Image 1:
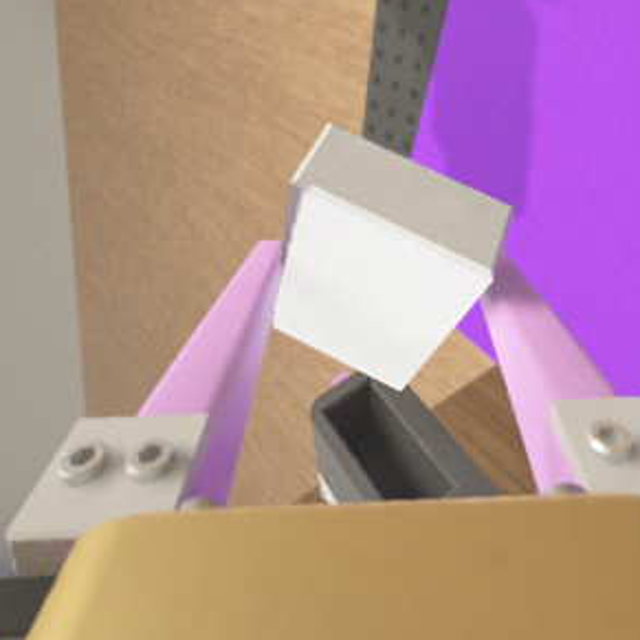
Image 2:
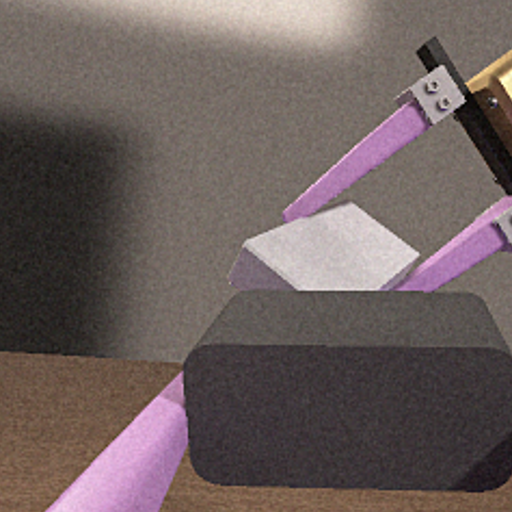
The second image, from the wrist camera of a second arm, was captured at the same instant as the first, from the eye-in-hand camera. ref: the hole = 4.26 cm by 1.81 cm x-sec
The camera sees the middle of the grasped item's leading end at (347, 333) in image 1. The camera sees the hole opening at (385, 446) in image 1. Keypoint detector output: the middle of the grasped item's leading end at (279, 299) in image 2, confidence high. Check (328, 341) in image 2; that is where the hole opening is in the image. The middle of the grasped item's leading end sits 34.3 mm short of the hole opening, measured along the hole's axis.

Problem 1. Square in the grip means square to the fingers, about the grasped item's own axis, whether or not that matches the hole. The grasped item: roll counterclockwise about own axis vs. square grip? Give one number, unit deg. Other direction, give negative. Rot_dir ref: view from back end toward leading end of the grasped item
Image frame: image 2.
-25

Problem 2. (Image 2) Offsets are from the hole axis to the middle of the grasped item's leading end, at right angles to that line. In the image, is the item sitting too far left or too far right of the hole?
Left

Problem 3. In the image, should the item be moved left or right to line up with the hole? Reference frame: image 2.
Right

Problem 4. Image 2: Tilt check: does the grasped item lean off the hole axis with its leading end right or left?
left

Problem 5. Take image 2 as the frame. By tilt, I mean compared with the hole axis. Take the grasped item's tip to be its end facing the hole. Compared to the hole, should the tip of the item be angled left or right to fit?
Right.

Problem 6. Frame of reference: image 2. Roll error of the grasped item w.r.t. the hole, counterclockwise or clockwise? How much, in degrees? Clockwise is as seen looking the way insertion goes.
32° counterclockwise

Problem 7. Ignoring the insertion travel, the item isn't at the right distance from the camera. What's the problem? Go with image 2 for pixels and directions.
It's too far from the camera.

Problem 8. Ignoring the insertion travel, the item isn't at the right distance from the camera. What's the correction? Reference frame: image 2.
Bring it closer to the camera.

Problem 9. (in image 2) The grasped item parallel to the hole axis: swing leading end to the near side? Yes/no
yes

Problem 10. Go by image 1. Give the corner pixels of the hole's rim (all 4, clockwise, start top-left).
(325, 411), (369, 381), (453, 485), (405, 527)

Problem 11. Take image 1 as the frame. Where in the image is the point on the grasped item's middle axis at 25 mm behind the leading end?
(360, 302)

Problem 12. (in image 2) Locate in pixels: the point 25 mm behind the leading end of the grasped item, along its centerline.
(315, 276)

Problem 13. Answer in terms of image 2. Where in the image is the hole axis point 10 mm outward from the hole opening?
(331, 327)

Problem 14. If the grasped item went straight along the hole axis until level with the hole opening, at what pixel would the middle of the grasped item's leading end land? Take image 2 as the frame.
(257, 342)

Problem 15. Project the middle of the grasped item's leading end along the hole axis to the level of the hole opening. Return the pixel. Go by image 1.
(352, 399)

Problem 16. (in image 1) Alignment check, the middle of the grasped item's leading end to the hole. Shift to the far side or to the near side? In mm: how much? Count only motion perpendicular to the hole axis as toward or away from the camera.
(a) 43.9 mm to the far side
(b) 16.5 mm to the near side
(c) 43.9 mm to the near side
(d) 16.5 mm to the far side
b
